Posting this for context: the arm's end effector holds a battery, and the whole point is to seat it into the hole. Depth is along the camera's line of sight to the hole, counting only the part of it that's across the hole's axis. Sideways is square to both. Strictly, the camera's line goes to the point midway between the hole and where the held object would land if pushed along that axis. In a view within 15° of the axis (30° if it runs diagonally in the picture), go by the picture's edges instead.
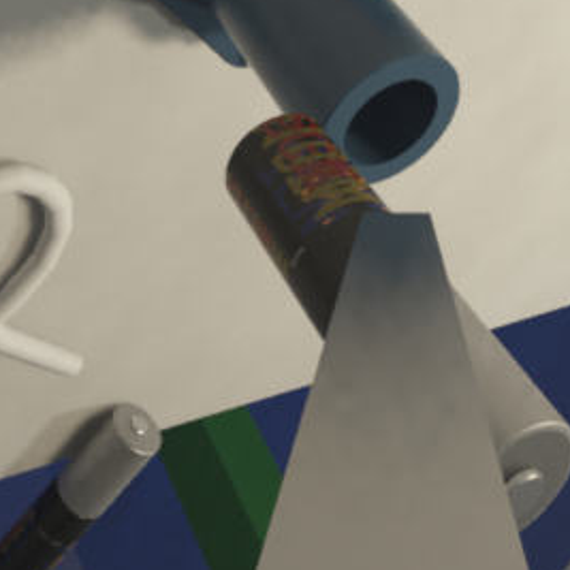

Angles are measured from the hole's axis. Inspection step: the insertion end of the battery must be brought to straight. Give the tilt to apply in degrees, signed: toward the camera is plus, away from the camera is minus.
7°

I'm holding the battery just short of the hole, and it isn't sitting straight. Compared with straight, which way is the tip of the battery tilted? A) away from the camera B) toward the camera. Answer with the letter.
A

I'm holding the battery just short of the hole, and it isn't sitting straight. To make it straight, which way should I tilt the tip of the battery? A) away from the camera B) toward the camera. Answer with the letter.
B

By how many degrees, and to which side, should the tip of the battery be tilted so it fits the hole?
3° to the right

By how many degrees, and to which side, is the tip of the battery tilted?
3° to the left

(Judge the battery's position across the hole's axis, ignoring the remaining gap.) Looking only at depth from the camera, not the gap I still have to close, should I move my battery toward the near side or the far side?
Toward the far side.

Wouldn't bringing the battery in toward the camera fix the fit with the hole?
No

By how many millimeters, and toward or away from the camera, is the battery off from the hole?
14.8 mm toward the camera.

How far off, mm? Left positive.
19.5 mm

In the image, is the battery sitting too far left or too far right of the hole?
Left

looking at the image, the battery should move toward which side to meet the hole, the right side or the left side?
the right side
